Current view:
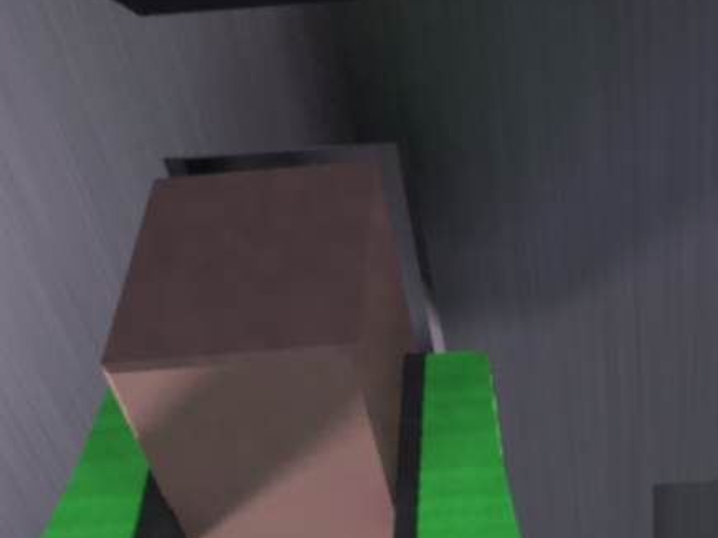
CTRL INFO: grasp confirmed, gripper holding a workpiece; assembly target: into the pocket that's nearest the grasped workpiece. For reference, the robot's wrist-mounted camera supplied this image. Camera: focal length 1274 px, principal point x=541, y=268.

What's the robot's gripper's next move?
Shift the workpiece 1.5 mm right and 5.5 mm away from the camera. Then guide it straight in.
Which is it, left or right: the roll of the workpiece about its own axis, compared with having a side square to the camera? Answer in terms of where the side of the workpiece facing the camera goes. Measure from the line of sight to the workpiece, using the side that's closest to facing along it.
Left
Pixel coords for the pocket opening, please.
x=327, y=312
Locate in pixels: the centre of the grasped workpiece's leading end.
x=312, y=324
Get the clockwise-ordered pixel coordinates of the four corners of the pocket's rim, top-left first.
x=180, y=167, x=394, y=151, x=447, y=429, x=273, y=441
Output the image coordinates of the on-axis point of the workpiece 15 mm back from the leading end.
x=298, y=433
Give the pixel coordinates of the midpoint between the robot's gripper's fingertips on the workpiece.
x=306, y=382
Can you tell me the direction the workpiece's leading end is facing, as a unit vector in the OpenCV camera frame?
[-0.03, -0.69, 0.72]
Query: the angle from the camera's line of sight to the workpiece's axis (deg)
46.6°
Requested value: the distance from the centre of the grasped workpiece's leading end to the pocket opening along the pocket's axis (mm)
7.3 mm
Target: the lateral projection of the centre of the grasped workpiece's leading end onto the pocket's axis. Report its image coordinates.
x=321, y=359
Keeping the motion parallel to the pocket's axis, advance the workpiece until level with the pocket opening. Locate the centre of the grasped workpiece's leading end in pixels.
x=318, y=277
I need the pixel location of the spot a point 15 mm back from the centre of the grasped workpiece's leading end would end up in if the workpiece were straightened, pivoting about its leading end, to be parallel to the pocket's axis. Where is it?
x=298, y=433
